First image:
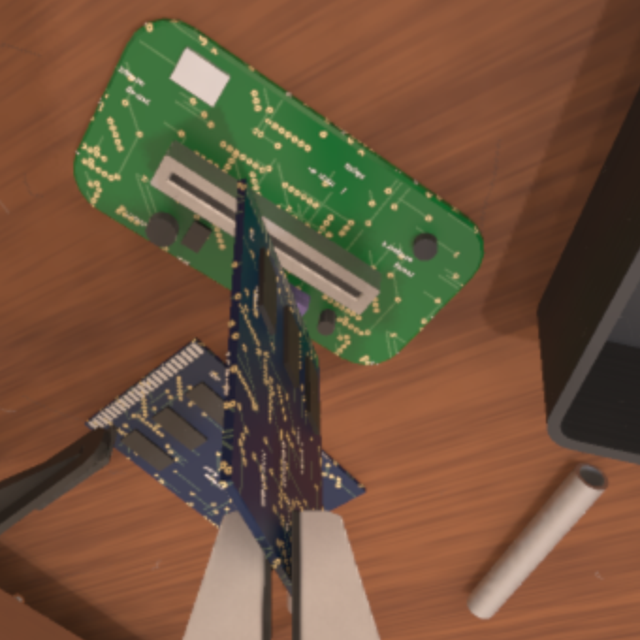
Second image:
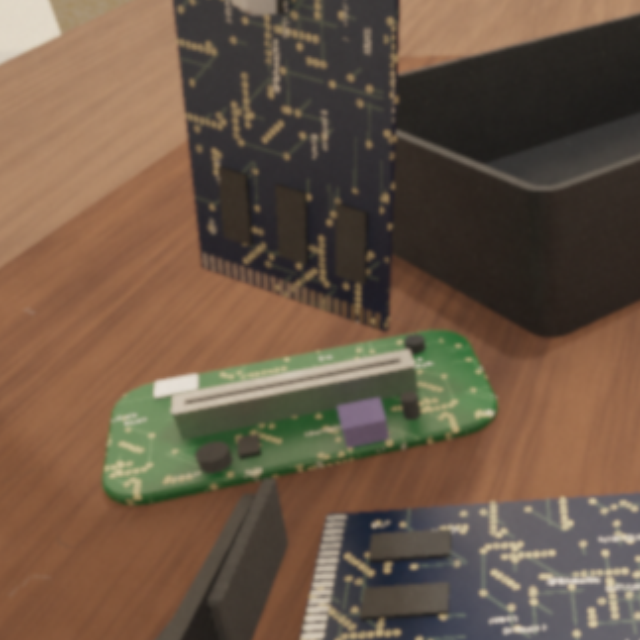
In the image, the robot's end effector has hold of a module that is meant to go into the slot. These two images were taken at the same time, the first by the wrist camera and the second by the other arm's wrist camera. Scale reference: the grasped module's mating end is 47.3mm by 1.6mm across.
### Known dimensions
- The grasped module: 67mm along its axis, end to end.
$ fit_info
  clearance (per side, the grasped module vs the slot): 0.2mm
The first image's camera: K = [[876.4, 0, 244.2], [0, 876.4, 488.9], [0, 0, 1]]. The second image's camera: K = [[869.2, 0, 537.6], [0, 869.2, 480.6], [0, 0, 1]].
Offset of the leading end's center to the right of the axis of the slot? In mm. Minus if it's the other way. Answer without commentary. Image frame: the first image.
5.0
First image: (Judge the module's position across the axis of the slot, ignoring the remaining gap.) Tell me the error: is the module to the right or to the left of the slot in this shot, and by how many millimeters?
To the right, 5.0 millimeters
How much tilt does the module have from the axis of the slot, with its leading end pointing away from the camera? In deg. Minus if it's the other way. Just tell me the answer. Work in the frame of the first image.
-5
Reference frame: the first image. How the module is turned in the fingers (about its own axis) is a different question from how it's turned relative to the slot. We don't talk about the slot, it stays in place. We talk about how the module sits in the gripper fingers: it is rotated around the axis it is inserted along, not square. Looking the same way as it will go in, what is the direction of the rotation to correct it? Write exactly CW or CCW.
CW
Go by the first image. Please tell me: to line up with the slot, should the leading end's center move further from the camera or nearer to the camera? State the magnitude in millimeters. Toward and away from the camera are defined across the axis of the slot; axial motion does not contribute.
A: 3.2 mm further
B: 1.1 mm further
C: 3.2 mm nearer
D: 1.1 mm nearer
A
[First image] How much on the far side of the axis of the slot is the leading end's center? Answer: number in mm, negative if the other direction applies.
-3.2
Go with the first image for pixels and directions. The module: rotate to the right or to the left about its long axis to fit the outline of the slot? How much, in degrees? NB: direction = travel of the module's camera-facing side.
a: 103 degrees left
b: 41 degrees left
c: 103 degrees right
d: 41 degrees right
b
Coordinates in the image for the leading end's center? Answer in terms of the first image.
(282, 278)
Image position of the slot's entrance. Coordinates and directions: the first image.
(267, 239)
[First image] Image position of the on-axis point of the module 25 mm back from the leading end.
(281, 371)
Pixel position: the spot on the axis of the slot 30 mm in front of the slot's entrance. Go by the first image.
(243, 322)
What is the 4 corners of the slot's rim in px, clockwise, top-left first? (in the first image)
(172, 174), (361, 293), (356, 299), (168, 181)
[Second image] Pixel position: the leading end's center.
(293, 298)
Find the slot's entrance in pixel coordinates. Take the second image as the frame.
(295, 380)
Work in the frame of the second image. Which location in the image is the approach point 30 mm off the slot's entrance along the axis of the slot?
(261, 255)
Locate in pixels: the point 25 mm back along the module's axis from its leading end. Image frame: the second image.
(288, 184)
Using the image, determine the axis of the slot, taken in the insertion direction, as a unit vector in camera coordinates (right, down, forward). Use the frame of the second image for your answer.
[0.05, 0.77, 0.63]
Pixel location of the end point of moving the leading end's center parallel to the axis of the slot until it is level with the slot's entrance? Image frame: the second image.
(310, 366)
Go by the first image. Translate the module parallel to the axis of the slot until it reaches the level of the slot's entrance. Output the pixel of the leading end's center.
(294, 232)
